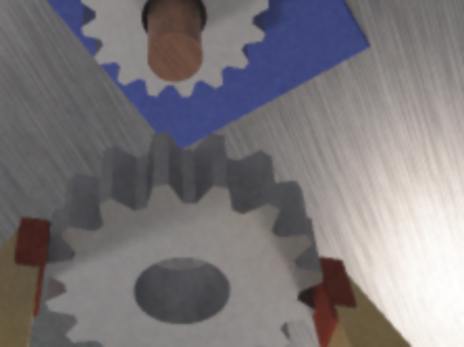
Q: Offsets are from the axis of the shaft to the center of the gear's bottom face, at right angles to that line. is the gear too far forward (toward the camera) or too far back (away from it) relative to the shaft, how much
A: too far back, 1.3 mm
